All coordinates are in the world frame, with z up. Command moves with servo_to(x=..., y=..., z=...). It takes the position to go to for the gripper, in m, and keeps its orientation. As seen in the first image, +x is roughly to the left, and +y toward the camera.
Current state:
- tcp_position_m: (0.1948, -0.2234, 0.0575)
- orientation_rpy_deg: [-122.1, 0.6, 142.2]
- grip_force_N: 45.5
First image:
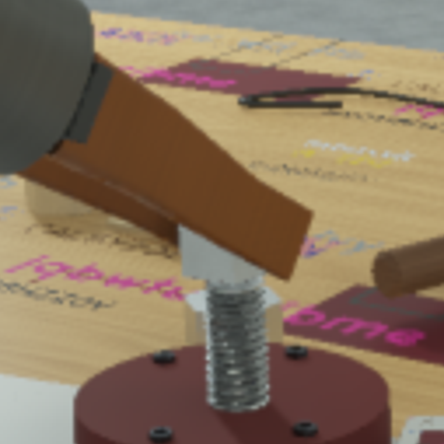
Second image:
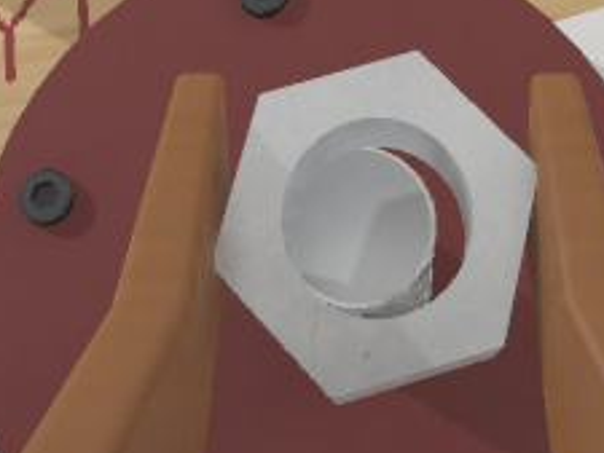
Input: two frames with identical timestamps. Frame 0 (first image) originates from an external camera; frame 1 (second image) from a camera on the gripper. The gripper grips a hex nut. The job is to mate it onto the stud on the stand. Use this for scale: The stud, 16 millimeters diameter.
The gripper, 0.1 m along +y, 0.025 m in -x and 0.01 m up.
servo_to(x=0.1698, y=-0.1234, z=0.0675)
